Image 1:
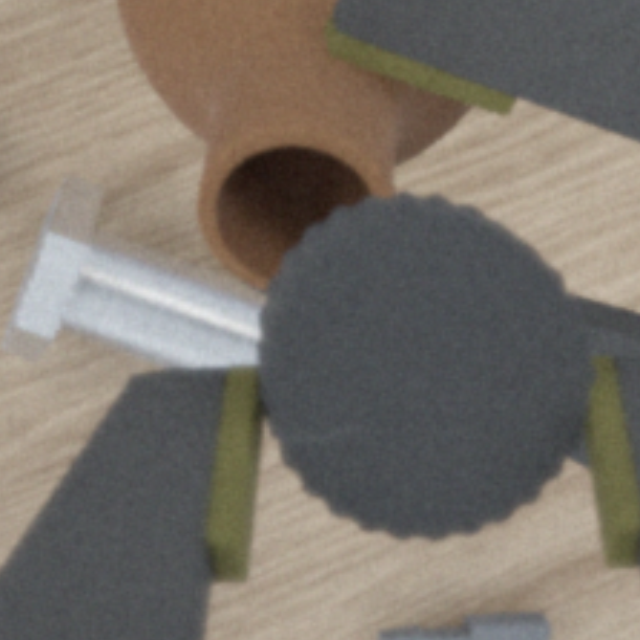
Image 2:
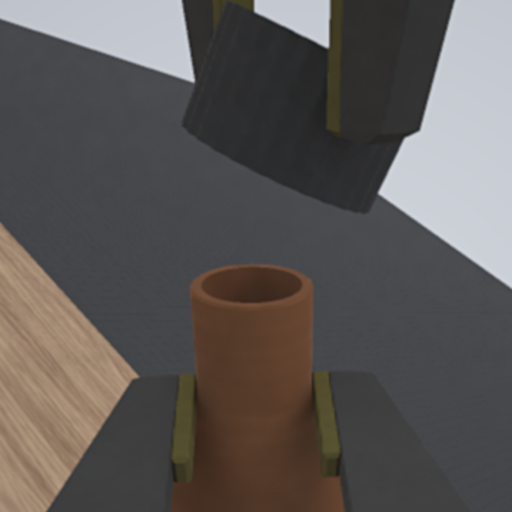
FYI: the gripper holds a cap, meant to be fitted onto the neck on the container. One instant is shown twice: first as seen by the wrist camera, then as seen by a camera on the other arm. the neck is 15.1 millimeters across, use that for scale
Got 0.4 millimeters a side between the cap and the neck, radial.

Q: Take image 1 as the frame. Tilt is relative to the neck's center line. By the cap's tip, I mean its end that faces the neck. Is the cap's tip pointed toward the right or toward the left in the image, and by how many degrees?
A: Toward the left, 5°

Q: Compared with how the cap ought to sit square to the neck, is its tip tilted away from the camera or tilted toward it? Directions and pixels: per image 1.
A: Away from the camera

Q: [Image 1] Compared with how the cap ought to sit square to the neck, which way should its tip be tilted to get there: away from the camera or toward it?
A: Toward it

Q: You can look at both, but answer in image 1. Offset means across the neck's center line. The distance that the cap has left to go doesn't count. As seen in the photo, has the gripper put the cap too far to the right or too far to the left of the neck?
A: It has put it too far to the right.

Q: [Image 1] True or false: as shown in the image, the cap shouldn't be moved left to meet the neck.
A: False
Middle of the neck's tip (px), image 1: (296, 217)
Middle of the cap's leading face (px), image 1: (408, 342)
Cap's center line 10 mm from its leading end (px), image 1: (429, 377)
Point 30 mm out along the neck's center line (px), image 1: (274, 476)
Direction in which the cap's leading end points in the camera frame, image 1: [-0.21, -0.28, 0.94]
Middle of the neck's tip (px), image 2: (251, 283)
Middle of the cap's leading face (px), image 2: (277, 167)
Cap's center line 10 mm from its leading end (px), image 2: (319, 69)
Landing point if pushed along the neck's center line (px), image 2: (278, 308)
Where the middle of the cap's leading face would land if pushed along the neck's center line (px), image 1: (406, 224)
